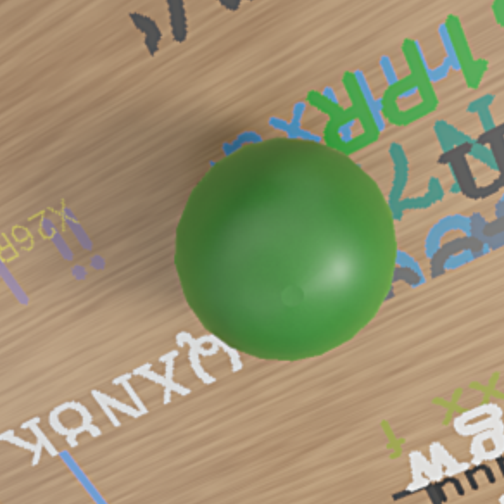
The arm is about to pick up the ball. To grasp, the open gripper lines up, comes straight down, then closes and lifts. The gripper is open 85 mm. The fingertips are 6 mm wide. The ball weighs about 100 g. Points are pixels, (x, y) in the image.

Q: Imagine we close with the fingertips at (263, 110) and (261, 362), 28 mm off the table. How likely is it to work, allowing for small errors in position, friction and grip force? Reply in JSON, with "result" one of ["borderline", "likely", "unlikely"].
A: {"result": "likely"}
